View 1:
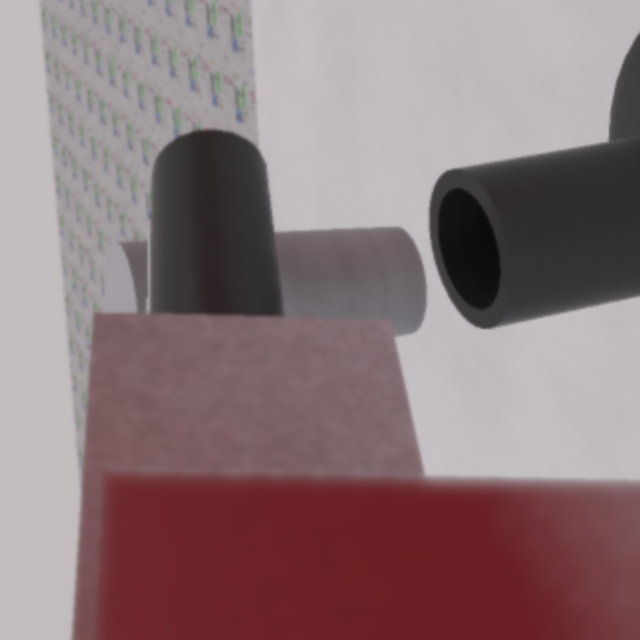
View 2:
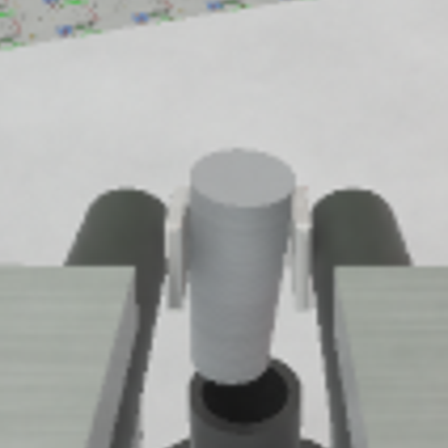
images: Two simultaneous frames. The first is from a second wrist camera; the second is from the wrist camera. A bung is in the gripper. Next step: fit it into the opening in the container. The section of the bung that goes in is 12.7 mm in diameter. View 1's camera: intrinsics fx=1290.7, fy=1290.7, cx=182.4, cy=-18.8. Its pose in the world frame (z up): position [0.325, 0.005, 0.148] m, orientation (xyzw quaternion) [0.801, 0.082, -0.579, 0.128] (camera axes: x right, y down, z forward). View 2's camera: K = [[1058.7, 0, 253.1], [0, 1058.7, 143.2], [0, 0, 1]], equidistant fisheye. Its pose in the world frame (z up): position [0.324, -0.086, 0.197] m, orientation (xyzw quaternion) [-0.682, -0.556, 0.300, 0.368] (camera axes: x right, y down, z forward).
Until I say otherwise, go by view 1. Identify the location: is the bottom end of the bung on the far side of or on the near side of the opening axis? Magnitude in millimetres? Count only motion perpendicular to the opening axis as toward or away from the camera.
1.2 mm to the far side
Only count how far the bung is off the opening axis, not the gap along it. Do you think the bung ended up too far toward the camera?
No
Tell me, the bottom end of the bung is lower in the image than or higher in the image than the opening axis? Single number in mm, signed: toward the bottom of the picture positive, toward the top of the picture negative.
+1.9
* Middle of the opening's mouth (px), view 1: x=467, y=248
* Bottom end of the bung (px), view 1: x=401, y=279
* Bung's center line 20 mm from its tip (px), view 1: x=223, y=299
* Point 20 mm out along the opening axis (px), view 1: x=296, y=281
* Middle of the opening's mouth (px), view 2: x=244, y=391
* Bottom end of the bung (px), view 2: x=229, y=356
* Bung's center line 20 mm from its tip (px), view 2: x=237, y=245
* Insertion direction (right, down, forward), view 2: [0.00, 0.84, 0.55]
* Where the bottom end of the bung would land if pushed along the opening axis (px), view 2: x=230, y=393
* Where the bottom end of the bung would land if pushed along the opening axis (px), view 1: x=466, y=266
